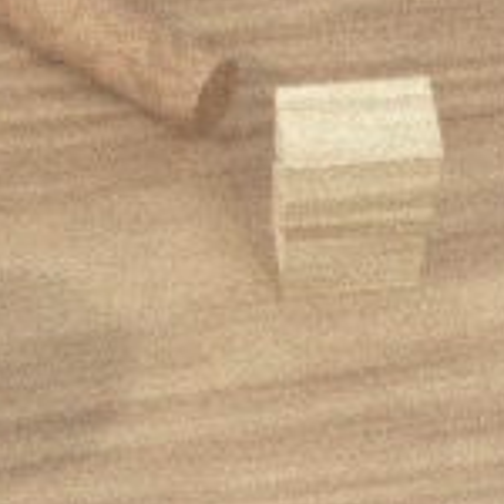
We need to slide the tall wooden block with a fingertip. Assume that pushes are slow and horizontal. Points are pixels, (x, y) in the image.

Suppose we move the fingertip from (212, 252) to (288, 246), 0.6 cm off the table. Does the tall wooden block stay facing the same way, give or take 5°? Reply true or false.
true

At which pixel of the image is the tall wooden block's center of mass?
(350, 193)
